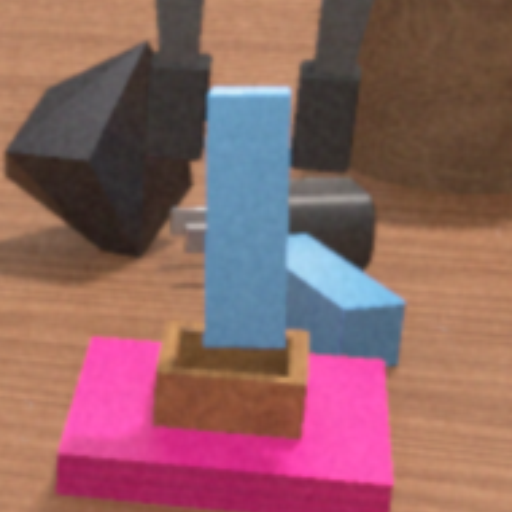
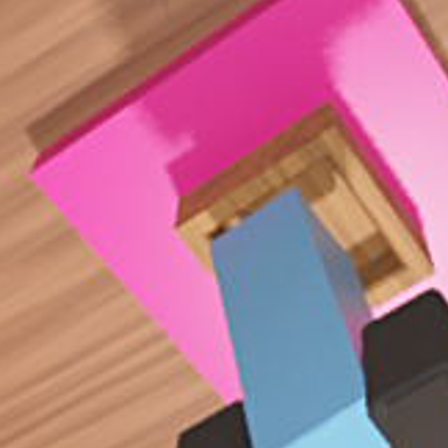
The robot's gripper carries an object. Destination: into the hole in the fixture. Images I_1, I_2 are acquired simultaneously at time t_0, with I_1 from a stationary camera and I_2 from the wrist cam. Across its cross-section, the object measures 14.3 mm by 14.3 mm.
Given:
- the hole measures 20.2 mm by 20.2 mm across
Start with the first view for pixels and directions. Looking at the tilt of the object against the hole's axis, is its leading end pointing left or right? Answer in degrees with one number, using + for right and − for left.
4
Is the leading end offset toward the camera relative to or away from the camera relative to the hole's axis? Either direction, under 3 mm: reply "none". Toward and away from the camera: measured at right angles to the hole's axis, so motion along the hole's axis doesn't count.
Toward
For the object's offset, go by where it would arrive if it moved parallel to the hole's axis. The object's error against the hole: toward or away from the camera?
Toward
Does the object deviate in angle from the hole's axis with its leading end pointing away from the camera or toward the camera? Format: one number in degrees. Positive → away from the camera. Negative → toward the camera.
-10
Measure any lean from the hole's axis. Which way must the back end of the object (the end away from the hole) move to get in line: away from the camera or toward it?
Toward it
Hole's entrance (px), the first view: (233, 351)
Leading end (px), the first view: (245, 340)
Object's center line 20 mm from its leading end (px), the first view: (247, 232)
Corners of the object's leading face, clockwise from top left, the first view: (207, 332), (285, 334), (284, 349), (203, 348)
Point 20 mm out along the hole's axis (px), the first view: (242, 249)
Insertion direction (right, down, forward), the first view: [0.00, 0.92, 0.39]
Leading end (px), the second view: (279, 249)
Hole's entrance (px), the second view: (307, 252)
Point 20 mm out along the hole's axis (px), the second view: (312, 321)
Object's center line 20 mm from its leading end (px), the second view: (306, 332)
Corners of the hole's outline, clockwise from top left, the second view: (207, 236), (327, 159), (404, 267), (288, 337)
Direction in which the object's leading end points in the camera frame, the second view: [-0.19, -0.59, 0.78]
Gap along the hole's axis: 3.8 mm
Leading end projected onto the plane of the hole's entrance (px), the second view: (279, 237)
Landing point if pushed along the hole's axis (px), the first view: (243, 360)
